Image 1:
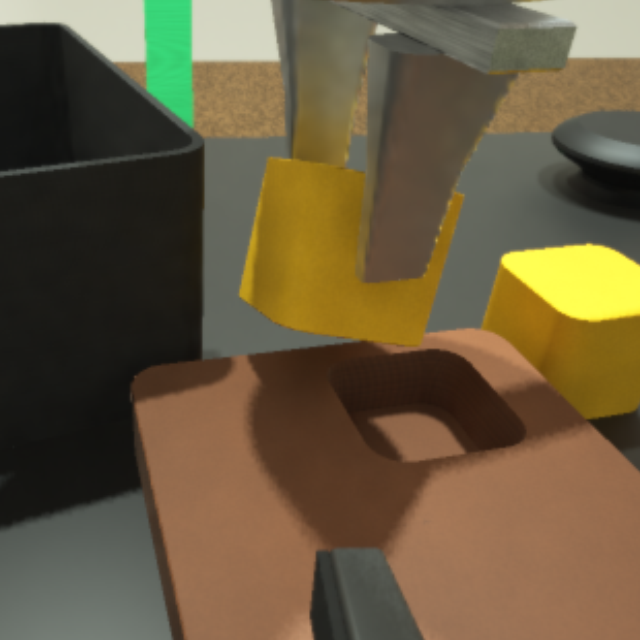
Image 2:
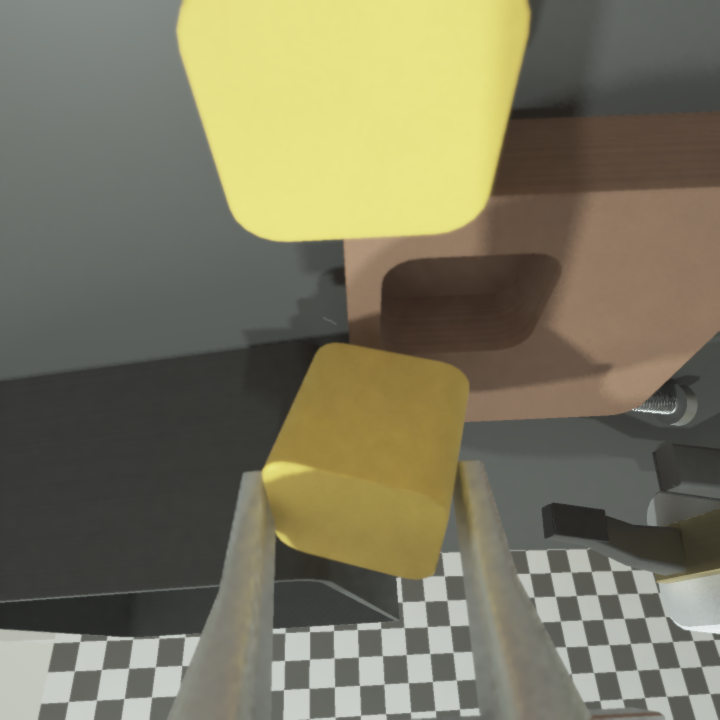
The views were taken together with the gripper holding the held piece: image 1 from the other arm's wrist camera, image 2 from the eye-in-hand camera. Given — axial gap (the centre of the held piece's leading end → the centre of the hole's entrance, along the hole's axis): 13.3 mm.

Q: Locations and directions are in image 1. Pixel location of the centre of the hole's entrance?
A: [421, 399]
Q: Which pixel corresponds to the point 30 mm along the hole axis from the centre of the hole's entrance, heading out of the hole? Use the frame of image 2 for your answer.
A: [484, 439]
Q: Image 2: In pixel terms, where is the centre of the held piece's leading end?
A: [388, 404]
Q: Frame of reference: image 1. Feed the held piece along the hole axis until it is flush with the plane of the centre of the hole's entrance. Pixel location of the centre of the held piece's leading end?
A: [319, 366]
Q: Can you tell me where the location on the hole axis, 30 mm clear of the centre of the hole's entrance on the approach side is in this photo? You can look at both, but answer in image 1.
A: [451, 282]
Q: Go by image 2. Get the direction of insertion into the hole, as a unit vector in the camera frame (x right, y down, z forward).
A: [-0.04, -0.87, 0.50]
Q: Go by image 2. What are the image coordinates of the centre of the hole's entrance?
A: [462, 310]
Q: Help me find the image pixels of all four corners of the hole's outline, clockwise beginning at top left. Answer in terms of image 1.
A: [317, 362], [455, 345], [541, 442], [379, 466]
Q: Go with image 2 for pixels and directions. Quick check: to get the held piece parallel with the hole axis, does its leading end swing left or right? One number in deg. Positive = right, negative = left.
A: -15
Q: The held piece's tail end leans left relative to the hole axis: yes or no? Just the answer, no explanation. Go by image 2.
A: Yes
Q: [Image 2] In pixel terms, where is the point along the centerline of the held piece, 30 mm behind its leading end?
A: [355, 517]
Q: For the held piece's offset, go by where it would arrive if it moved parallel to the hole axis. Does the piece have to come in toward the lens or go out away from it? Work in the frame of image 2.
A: in
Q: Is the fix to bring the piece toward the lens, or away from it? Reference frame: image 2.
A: Toward the lens, 15.6 mm.
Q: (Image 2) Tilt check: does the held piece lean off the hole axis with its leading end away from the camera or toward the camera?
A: Away
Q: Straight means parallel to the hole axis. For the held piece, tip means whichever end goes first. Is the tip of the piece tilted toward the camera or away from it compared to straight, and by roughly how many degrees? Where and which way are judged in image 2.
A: Away from the camera, 18°
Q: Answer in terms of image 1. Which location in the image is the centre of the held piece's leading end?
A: [325, 319]
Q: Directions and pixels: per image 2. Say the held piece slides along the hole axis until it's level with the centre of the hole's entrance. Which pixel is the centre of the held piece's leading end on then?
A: [384, 355]
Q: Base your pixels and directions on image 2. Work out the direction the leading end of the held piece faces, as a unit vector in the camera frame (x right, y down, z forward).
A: [0.25, -0.69, 0.68]
